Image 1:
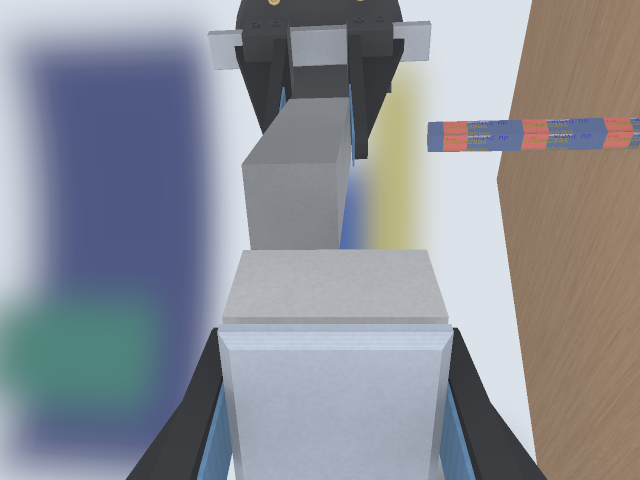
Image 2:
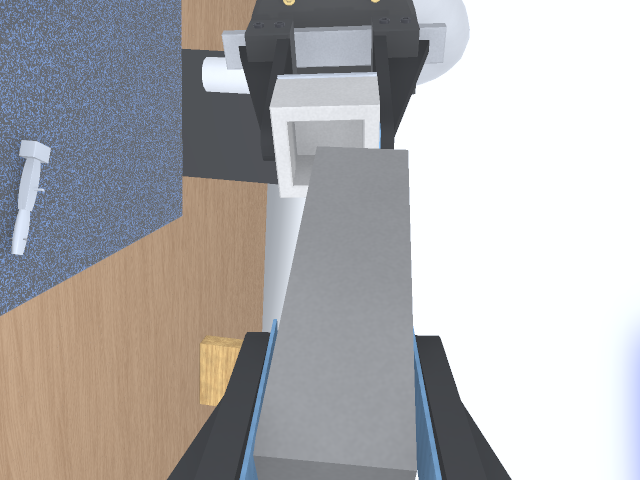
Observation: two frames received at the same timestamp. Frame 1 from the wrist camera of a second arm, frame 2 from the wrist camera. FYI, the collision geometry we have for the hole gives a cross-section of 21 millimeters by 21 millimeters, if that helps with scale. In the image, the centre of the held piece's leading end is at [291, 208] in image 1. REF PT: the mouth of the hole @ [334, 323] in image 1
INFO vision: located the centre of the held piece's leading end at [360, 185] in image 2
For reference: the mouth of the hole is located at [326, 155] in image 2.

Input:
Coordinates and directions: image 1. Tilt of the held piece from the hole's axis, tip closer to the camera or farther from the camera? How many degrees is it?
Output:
1 degree closer
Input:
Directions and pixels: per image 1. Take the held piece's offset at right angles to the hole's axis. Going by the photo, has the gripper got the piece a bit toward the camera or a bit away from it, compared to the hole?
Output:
A bit toward the camera, 8.3 mm.
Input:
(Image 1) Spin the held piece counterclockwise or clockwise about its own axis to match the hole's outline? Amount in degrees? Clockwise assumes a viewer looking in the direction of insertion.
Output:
2 degrees counterclockwise
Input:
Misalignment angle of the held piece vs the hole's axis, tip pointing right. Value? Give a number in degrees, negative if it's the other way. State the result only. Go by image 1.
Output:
-4
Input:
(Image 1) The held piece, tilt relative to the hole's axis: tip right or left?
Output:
left
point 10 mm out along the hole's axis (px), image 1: [334, 292]
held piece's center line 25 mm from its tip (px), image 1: [304, 172]
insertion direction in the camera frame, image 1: [-0.02, 0.45, -0.89]
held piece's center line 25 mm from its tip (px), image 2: [354, 259]
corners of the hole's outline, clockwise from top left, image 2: [286, 122], [363, 120], [363, 185], [292, 186]
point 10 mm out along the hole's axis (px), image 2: [325, 174]
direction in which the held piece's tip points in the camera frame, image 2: [0.11, -0.66, 0.75]
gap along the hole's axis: 29.4 mm
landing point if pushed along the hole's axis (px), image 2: [359, 125]
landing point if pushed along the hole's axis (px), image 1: [279, 278]
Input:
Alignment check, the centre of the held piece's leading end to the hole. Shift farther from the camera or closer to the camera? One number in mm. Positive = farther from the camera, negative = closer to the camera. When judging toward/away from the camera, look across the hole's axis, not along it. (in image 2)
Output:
+9.5
